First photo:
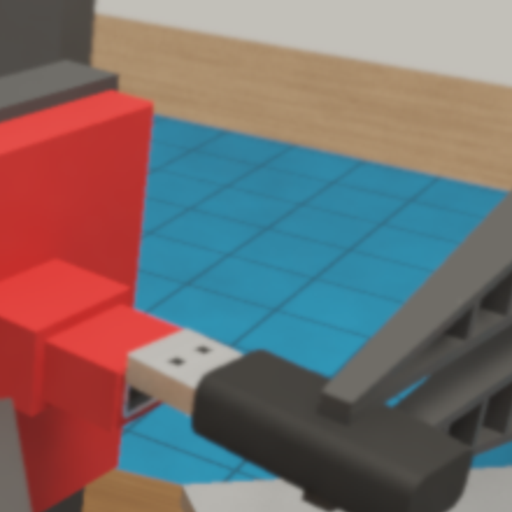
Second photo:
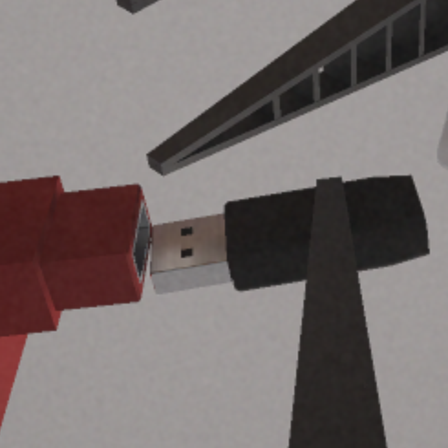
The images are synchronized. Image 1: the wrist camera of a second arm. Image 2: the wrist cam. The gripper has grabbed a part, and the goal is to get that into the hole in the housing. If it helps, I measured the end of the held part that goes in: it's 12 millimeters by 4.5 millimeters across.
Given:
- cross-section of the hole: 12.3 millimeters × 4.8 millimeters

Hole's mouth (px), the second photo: (141, 240)
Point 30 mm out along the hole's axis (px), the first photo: (352, 469)
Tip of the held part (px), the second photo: (153, 259)
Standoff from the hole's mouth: 0.6 mm
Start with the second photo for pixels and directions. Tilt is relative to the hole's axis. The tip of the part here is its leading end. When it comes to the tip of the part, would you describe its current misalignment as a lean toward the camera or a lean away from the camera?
Toward
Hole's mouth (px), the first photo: (155, 383)
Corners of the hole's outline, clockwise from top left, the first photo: (128, 382), (183, 353), (179, 383), (125, 413)
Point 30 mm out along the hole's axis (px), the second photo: (337, 218)
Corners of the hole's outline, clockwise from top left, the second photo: (142, 203), (149, 227), (140, 279), (133, 254)
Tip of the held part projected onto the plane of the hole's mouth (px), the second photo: (149, 259)
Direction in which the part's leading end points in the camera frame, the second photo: [-0.99, 0.17, 0.00]
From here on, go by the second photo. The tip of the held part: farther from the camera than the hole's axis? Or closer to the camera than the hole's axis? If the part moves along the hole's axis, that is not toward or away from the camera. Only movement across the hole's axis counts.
Farther
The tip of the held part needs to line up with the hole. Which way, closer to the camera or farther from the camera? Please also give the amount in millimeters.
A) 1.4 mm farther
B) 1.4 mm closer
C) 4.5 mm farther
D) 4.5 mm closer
D
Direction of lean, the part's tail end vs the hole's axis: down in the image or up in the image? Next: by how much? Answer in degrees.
Up, 3°
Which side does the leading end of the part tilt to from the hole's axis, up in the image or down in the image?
Down
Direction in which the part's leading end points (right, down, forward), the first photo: [-0.65, -0.39, 0.65]
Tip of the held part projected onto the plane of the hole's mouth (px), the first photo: (151, 353)
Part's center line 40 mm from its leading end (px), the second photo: (406, 216)
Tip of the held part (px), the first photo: (155, 354)
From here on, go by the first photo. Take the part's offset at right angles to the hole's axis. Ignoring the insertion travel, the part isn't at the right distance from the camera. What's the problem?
It's too close to the camera.
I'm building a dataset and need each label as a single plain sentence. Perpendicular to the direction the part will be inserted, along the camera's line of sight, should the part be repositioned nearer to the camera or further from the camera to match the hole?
It should be repositioned further from the camera.
